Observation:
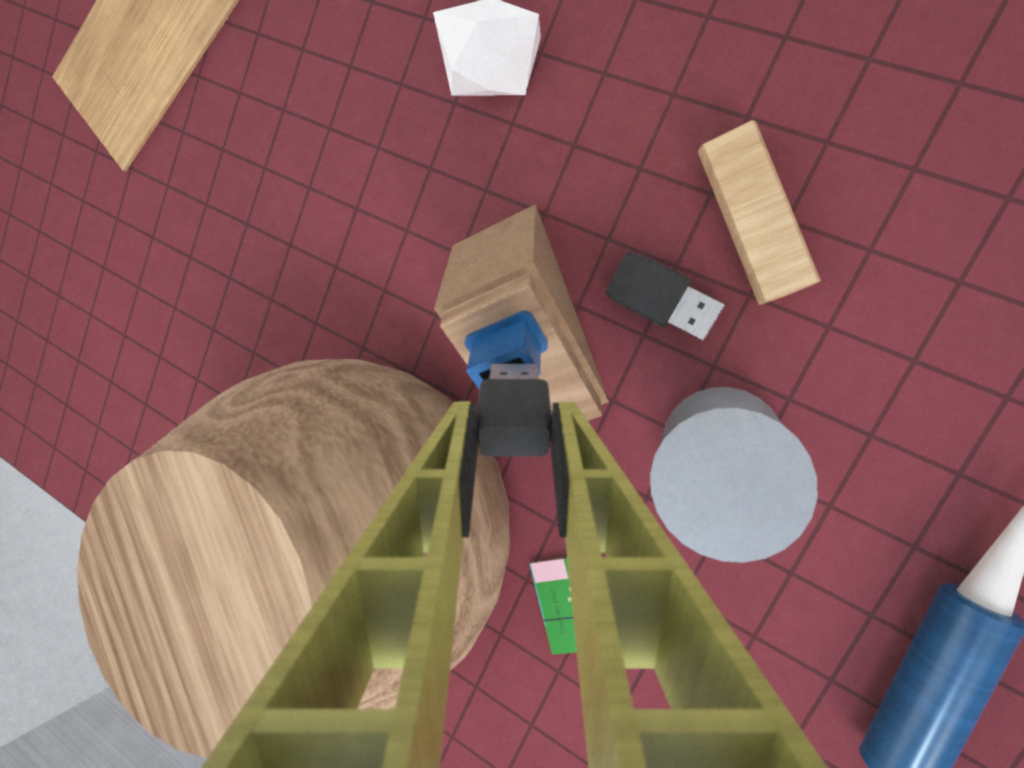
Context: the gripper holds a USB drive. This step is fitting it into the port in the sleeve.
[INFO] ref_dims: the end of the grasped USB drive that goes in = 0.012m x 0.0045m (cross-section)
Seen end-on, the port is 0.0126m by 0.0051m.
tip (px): (514, 371)
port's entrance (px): (503, 372)
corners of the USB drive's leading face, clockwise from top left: (491, 363), (537, 363), (537, 379), (491, 379)
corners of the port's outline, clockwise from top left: (478, 373), (520, 356), (528, 370), (487, 386)
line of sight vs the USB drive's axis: 26°
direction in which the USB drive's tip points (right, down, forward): [0.00, -0.47, 0.88]
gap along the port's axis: 2 mm
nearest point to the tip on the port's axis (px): (502, 376)
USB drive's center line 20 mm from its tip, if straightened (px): (510, 422)
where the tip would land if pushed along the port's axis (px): (514, 366)

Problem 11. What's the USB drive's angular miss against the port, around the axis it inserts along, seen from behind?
28 degrees clockwise

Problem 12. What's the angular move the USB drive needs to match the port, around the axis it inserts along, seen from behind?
28 degrees counterclockwise

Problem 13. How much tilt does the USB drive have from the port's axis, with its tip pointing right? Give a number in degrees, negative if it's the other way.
-2

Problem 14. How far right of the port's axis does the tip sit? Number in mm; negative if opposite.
3

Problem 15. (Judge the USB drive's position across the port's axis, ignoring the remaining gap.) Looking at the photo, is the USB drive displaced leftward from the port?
No

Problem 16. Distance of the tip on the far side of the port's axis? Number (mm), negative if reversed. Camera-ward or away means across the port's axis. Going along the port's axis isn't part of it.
-2

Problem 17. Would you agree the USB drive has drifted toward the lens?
Yes

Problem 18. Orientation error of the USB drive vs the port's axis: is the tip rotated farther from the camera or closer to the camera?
farther

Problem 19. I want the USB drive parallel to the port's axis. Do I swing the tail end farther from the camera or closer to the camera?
farther
